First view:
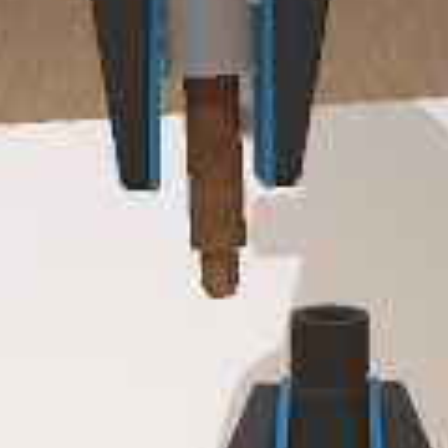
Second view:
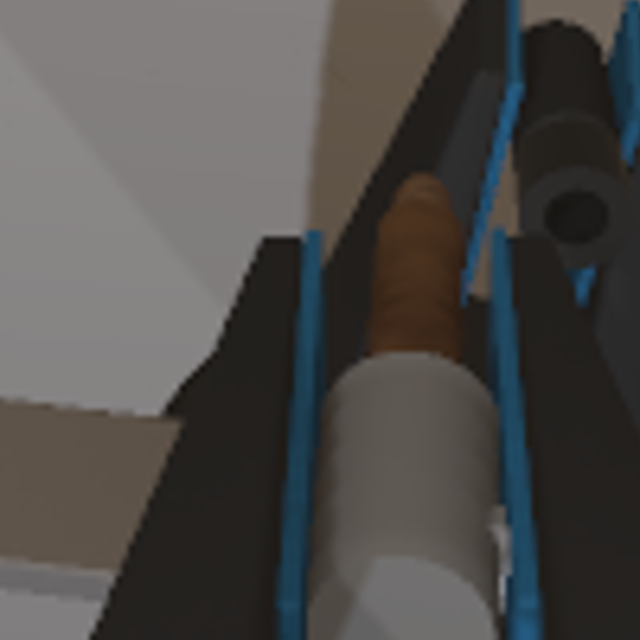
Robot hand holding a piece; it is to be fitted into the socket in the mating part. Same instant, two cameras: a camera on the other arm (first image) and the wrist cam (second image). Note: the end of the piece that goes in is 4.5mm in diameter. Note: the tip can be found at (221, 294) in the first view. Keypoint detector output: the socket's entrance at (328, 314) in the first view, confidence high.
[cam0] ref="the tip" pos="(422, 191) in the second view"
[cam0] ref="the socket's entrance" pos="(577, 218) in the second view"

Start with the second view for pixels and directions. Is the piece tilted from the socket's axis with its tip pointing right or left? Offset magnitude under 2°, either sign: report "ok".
right

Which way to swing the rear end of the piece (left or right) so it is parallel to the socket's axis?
right

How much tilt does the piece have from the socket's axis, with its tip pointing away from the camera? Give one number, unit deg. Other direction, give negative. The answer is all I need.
+0.8

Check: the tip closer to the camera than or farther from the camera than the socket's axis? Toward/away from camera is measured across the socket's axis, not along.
closer

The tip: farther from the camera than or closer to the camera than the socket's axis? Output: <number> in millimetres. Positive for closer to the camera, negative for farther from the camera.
+4.9

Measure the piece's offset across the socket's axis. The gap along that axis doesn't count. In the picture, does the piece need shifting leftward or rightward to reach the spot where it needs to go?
It needs shifting rightward.

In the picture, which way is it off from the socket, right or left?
left
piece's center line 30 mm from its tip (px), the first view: (209, 43)
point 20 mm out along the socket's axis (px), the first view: (327, 143)
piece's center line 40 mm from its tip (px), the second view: (401, 595)
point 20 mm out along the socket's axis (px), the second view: (603, 393)
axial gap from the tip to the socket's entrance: 1.9 mm
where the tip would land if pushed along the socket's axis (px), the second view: (422, 177)
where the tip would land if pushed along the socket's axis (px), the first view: (221, 311)

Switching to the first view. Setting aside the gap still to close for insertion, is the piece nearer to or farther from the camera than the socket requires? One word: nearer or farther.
farther

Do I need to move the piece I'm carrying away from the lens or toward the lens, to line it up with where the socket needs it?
I need to move it toward the lens.
